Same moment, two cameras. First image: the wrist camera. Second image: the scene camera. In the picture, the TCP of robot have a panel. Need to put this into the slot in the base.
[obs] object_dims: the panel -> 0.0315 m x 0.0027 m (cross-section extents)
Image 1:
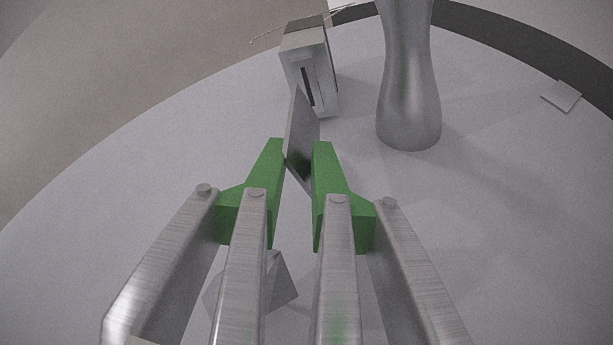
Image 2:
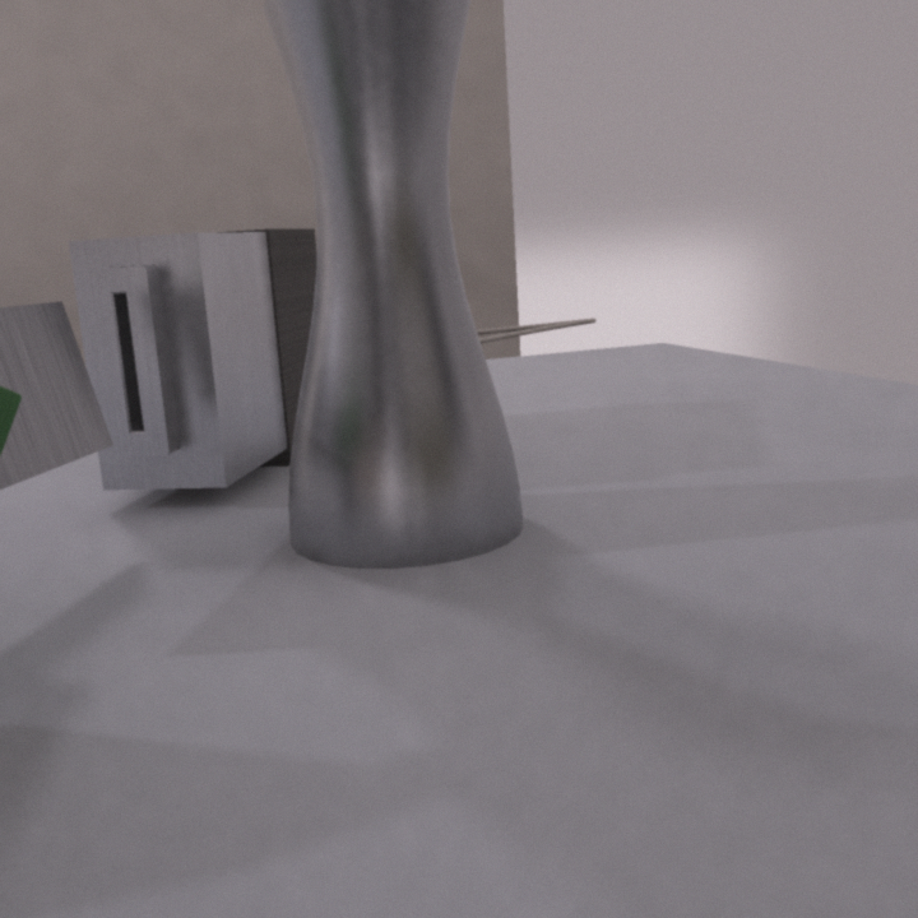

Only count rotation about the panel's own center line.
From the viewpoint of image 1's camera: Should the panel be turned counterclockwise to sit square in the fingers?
no

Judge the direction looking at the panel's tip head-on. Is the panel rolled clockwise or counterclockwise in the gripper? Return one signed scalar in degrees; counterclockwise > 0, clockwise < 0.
-31.3

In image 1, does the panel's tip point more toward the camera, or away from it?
away

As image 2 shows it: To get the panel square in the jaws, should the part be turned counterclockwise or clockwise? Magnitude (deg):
clockwise, 31.3°

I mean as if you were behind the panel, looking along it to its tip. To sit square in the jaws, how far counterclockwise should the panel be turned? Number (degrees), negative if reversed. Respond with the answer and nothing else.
-31.3
